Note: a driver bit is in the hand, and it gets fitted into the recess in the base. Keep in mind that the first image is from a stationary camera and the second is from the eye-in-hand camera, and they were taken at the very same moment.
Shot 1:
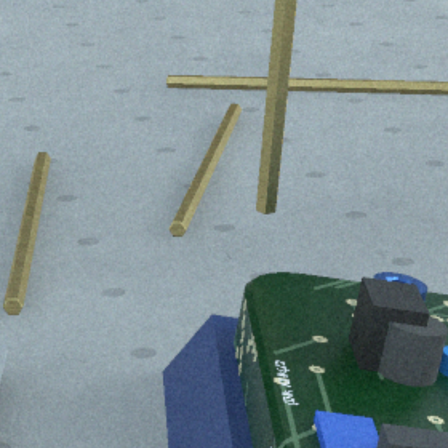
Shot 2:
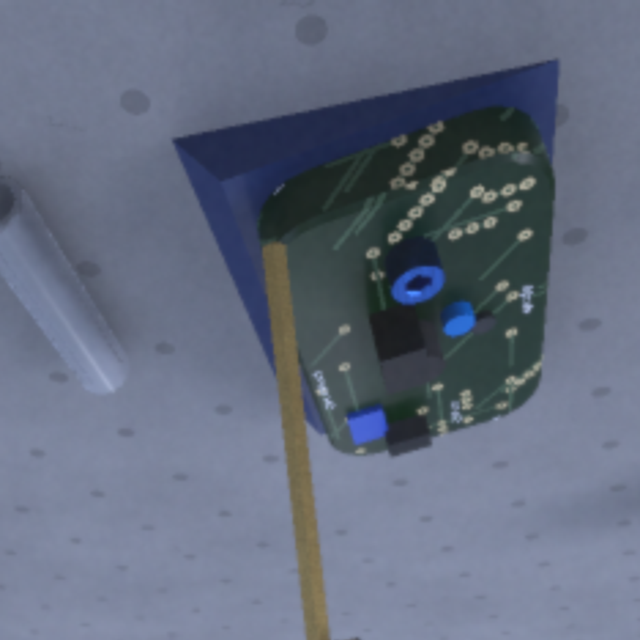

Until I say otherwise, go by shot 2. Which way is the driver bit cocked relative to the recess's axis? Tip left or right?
Right
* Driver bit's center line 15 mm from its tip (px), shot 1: [275, 114]
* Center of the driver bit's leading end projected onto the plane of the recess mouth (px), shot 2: [271, 237]
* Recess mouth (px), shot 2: [418, 285]
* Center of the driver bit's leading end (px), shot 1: [266, 209]
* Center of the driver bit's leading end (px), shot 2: [273, 247]
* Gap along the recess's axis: 1.5 mm
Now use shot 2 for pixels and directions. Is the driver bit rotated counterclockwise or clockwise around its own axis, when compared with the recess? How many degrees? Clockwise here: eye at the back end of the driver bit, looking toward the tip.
Can't tell exactly from this view: probably between 25° clockwise and 12° counterclockwise. I'd look again from closer, or from another side.
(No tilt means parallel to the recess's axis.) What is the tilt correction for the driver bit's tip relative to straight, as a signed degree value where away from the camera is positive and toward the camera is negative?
+12°
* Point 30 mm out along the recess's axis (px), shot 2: [473, 478]
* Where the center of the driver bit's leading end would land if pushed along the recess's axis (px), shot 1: [264, 219]
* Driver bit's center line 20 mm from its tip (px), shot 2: [291, 407]
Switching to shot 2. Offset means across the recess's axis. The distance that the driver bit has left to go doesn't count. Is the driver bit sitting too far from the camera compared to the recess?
No
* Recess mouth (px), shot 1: [400, 282]
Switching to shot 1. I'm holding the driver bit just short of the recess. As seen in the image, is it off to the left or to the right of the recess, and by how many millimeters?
To the left, 19.9 mm
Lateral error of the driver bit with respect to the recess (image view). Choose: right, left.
Left
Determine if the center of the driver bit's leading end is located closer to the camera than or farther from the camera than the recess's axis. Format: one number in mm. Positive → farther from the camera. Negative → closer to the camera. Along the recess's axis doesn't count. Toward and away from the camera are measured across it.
+13.9
